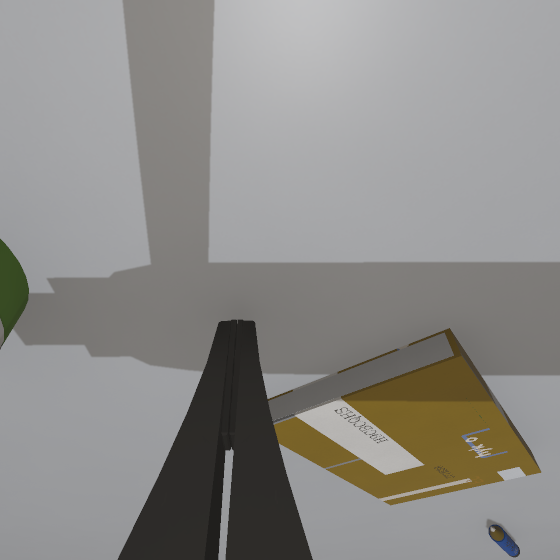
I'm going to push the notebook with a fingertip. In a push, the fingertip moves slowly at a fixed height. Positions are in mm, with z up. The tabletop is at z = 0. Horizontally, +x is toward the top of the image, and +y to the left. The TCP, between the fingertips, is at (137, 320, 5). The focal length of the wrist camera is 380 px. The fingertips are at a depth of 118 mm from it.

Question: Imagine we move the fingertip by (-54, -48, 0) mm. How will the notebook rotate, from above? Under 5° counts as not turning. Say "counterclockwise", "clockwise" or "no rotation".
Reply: no rotation
